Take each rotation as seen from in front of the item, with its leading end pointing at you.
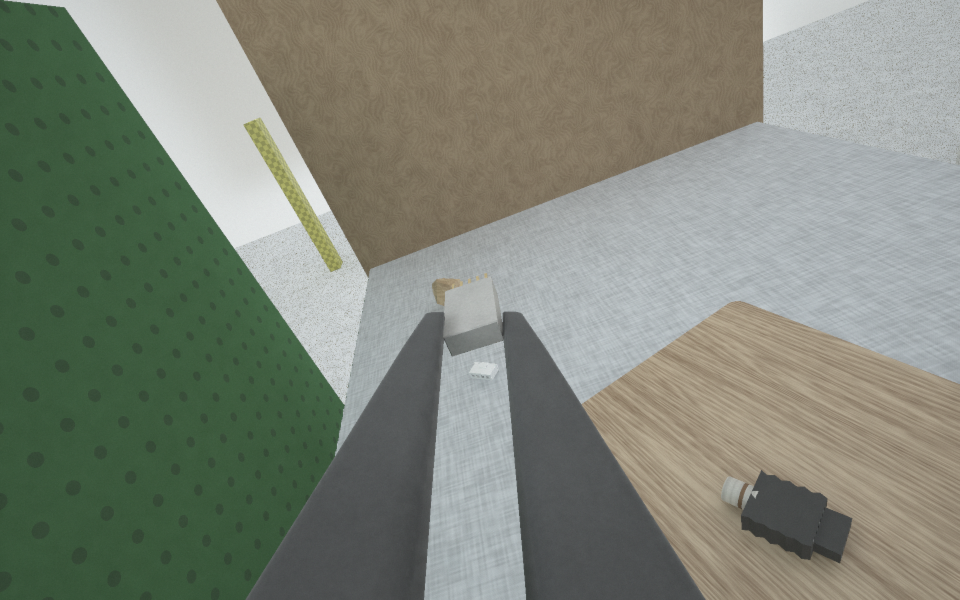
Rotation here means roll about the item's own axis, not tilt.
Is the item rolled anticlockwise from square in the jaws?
no
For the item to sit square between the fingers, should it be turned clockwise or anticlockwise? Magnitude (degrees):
19 degrees anticlockwise
